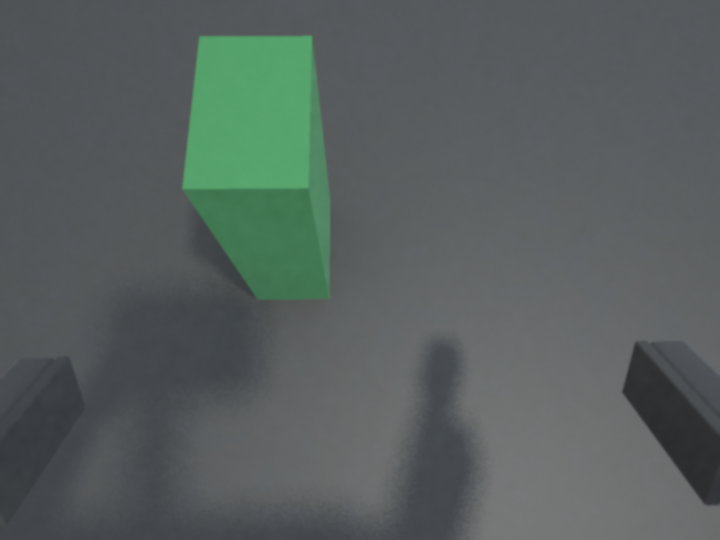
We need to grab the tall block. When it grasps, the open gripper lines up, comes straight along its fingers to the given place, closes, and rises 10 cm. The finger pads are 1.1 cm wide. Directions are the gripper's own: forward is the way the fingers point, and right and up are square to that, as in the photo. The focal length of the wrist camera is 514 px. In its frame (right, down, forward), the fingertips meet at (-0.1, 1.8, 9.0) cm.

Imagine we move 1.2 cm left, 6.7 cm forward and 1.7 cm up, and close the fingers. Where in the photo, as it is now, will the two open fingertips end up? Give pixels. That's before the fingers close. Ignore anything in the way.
(131, 178) and (478, 171)

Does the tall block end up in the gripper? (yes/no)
yes
